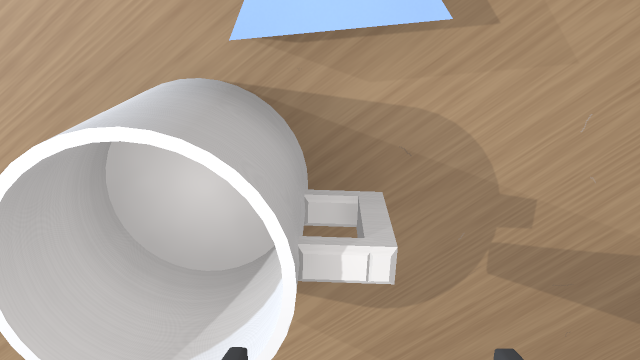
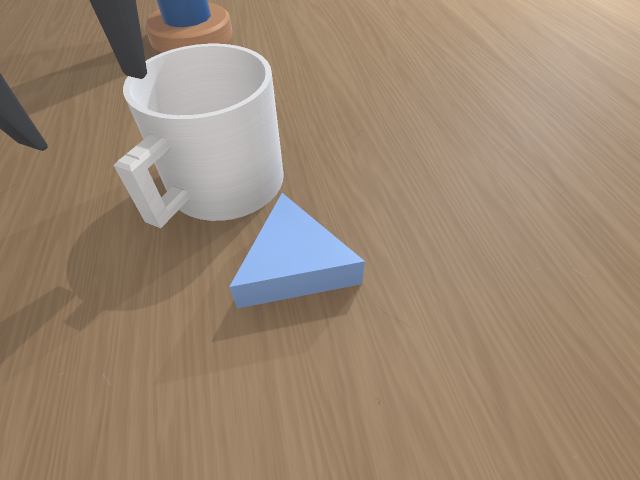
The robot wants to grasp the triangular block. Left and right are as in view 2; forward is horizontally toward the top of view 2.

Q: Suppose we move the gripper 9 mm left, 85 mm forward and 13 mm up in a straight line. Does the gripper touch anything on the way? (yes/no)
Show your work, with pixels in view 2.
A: Path of the gripper's tip: (90, 107) to (118, 6)
Height above the table: 89 mm to 102 mm
Nothing is in the way.
Answer: no
